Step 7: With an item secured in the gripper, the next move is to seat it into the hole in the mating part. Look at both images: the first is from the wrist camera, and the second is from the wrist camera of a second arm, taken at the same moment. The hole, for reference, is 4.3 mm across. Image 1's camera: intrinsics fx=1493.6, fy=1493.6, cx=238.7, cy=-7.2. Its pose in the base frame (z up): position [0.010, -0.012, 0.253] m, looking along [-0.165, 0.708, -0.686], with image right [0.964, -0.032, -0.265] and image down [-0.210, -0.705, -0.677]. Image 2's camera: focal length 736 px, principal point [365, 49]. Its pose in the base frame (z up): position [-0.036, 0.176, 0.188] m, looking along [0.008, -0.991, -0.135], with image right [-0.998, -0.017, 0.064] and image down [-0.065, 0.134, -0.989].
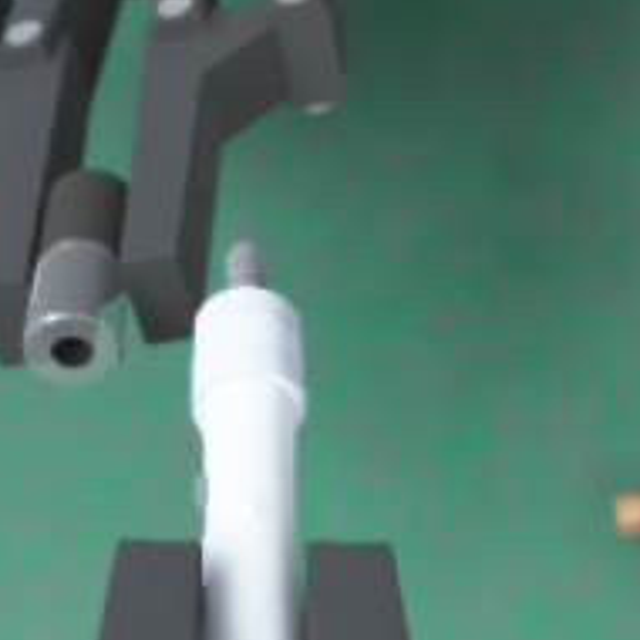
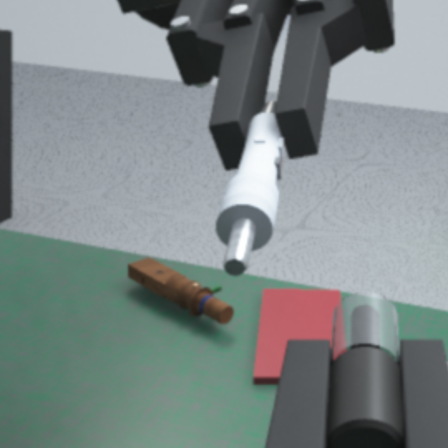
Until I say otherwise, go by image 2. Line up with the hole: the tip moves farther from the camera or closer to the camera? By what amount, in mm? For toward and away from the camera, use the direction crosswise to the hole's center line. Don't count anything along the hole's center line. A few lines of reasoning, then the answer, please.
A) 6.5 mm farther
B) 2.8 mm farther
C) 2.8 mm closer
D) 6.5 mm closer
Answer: Image 2: tip at [234, 267], hole at [365, 315]
Image 1: tip at [246, 254], hole at [72, 352]
Let g be the gap along the axis, d the offset away from image 2's camera, and s the offset to the right in image 2
s ≈ -20.6 mm
In image 2 it looks 6.8 mm out along the axis: 0.67 g - 0.74 d - 0.09 s = 6.8
In image 1 it looks -10.9 mm out along the axis: 0.7 g + 0.63 d + 0.34 s = -10.9
Solving: g = 0.2 mm, d = -6.5 mm
Answer: A
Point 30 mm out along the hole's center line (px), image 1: [35, 614]
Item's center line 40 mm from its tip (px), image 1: [253, 623]
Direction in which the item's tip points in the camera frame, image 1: [-0.01, -0.51, 0.86]
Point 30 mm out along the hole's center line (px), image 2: [365, 205]
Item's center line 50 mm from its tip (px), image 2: [271, 116]
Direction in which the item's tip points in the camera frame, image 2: [0.01, 0.37, -0.93]
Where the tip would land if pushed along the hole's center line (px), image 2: [234, 268]
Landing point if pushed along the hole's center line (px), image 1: [246, 252]
